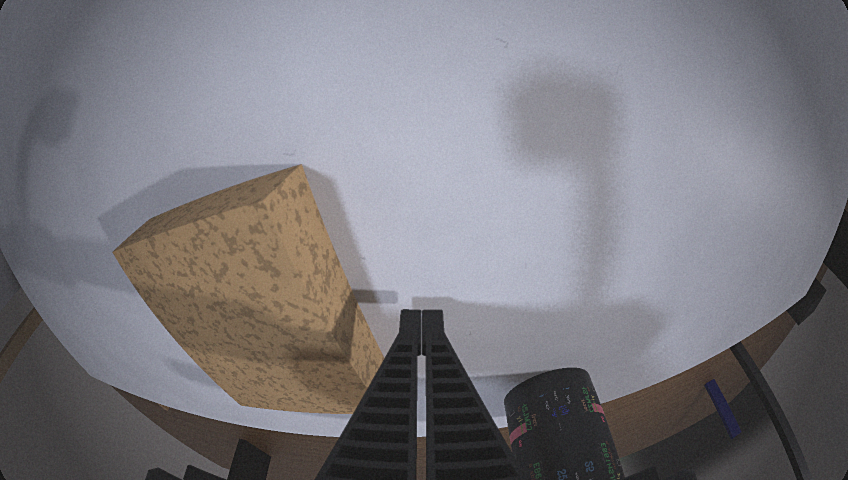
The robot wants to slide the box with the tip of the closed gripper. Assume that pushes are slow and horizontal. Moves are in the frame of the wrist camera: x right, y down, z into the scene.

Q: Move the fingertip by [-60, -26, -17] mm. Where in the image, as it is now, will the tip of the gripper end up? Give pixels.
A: [264, 253]

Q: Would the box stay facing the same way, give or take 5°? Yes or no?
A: No

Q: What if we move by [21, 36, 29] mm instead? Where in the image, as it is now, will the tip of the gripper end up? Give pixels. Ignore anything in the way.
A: [461, 364]
